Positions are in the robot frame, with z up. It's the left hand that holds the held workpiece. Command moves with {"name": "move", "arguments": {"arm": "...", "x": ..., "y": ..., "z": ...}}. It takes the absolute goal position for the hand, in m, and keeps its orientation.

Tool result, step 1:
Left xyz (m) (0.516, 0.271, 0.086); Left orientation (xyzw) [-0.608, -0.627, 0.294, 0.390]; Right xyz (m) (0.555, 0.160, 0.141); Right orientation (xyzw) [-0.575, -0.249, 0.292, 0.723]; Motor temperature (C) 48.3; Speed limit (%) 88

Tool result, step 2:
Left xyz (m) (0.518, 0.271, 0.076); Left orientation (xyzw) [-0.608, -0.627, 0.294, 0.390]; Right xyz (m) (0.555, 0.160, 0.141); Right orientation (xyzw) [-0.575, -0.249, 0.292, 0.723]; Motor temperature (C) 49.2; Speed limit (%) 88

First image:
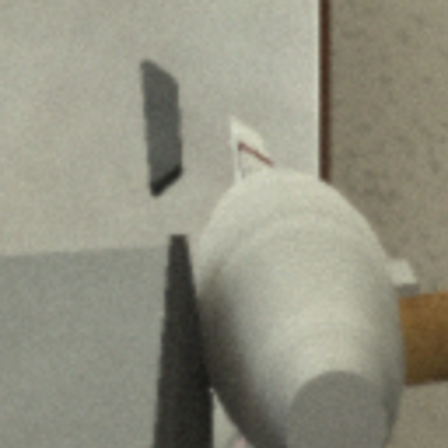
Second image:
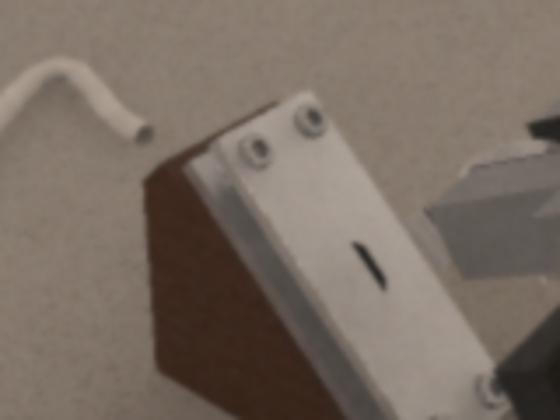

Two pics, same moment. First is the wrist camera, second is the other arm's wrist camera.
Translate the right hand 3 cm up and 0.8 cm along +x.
{"name": "move", "arguments": {"arm": "right", "x": 0.563, "y": 0.160, "z": 0.171}}
